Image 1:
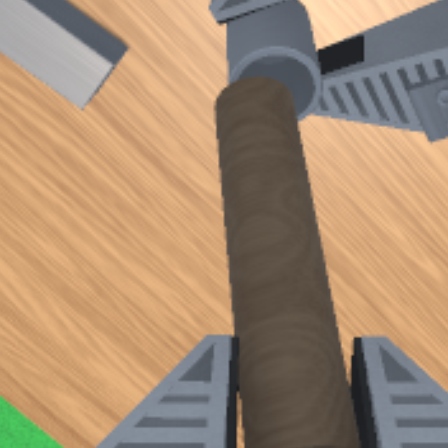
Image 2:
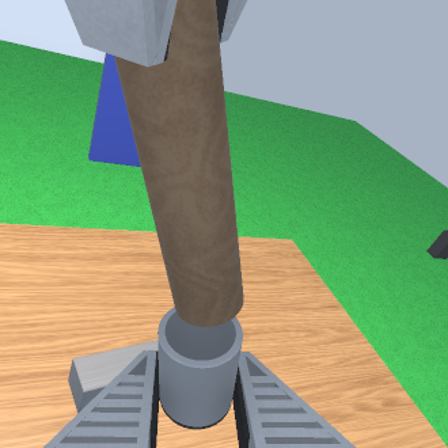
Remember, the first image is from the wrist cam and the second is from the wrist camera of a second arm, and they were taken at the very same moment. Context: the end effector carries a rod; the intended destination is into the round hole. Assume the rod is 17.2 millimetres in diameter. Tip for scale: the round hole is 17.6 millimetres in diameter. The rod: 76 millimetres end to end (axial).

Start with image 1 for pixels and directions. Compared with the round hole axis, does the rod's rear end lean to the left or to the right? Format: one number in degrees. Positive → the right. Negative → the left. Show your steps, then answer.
Leading end at (254, 106)
50 mm back along its center line: (283, 313)
If it were straight, that would be at (266, 282)
The difference has a component of 14.2 px to the right
At about 6.06 px/mm, that's 14.2 / 6.06 = 2.3 mm
Its rear end leans asin(2.3 / 50) = 3° that way, so its leading end points to the left
So: +3
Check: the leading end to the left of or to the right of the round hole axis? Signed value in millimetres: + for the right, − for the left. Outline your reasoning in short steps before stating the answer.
Leading end at (254, 106), round hole at (275, 89)
Gap along the axis ≈ 6.1 mm
Pushed straight in, it lands at (253, 91)
Its miss has a component of 22.3 px to the left
Scale that way ≈ 4.52 px/mm
Offset = 22.3 / 4.52 = 4.9 mm
So: -4.9
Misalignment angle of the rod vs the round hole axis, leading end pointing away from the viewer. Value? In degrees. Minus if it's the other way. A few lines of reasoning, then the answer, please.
If it were straight, the rod would be seen about 34° from end-on
It's seen about 44° from end-on
Its rear end leans 44 - 34 = 10° away from the viewer, so its leading end points toward the viewer
So: -10
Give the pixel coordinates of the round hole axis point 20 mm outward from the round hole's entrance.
(281, 144)
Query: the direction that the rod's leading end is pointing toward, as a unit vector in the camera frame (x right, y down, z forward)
[-0.12, -0.71, 0.69]
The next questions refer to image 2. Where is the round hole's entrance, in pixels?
(200, 330)
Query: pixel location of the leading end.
(209, 300)
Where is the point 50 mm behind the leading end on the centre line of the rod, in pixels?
(174, 96)
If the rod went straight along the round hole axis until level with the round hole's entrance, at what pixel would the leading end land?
(207, 316)
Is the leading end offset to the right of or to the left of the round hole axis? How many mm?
Right, 1.5 mm
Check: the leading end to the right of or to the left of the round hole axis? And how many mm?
Right, 1.5 mm
